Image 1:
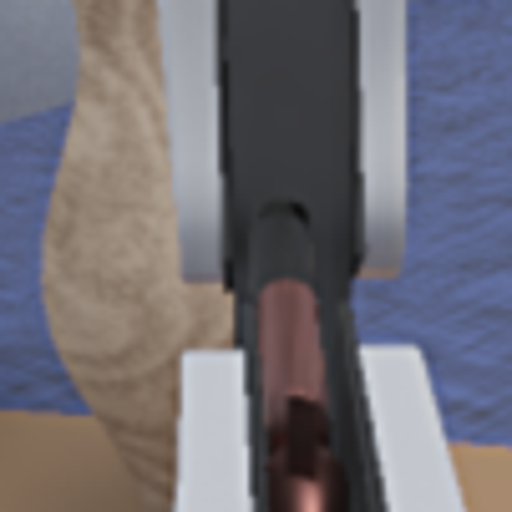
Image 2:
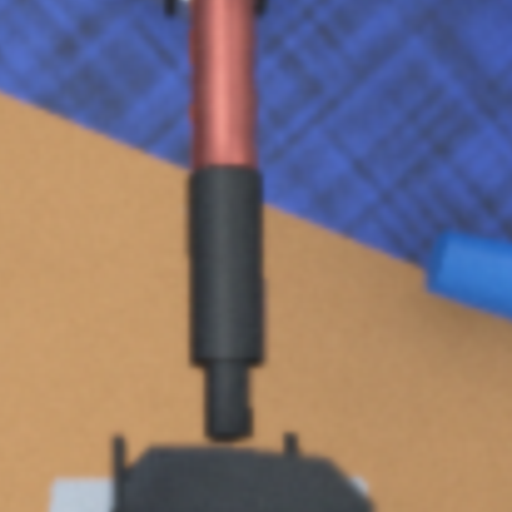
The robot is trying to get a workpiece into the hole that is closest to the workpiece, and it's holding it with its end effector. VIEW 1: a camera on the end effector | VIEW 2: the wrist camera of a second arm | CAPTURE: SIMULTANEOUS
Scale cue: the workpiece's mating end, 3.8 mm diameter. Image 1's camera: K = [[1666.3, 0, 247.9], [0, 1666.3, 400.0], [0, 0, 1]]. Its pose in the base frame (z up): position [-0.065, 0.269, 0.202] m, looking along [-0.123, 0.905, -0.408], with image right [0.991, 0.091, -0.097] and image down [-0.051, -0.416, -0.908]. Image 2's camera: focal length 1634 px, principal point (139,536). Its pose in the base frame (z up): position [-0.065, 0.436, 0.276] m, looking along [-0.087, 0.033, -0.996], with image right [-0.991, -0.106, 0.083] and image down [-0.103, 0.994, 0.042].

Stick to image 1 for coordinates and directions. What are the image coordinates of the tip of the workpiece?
(277,216)

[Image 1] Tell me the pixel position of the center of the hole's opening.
(289,221)

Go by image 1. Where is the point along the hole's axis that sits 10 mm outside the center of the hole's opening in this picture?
(294,250)

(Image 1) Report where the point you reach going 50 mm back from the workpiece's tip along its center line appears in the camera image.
(303,491)

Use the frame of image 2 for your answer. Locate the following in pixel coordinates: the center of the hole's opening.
(211,449)

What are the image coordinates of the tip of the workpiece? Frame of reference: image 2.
(228,438)

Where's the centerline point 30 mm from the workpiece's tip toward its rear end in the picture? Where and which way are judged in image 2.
(223,66)

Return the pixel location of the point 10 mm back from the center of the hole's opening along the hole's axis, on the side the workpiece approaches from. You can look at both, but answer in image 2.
(210,321)

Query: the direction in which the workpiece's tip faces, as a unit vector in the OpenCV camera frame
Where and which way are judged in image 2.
[0.01, 1.00, -0.08]

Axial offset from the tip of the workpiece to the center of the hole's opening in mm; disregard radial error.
0.8 mm

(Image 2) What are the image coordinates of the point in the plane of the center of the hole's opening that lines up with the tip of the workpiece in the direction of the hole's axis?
(228,449)

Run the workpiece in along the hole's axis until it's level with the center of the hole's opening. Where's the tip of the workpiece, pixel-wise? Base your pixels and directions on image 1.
(276,214)

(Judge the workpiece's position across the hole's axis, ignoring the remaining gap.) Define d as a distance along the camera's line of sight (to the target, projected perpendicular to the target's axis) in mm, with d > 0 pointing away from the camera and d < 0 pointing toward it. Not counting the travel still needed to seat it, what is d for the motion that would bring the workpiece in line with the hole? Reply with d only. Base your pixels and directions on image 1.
0.9

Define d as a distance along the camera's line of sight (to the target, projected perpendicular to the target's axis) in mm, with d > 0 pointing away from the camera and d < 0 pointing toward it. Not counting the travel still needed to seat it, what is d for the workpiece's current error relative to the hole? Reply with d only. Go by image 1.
-0.9

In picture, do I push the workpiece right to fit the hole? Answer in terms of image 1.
Yes

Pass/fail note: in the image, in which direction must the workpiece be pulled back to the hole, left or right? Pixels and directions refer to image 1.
Right

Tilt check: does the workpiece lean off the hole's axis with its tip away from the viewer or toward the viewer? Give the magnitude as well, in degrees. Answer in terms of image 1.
Toward, 8°

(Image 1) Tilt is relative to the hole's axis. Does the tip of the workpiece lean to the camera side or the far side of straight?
It leans to the camera side, by 8°.

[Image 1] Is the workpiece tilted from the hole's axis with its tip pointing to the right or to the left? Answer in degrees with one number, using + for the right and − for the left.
1
